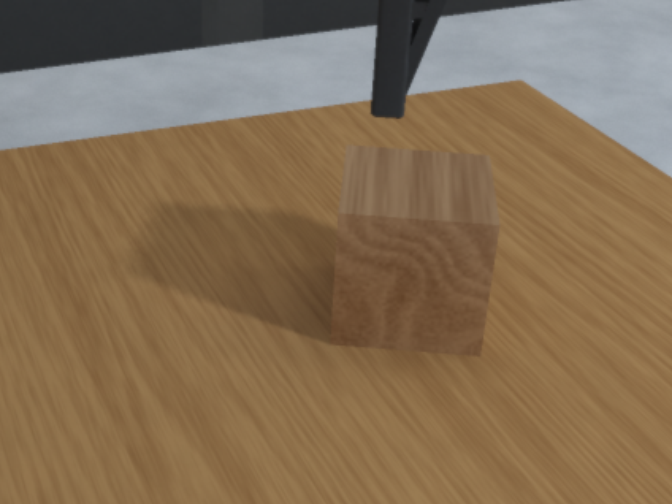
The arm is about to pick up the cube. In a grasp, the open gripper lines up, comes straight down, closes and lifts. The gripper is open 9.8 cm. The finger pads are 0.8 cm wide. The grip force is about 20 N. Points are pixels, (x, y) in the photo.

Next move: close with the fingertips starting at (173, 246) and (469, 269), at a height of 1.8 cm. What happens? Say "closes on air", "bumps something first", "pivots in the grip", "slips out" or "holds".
bumps something first
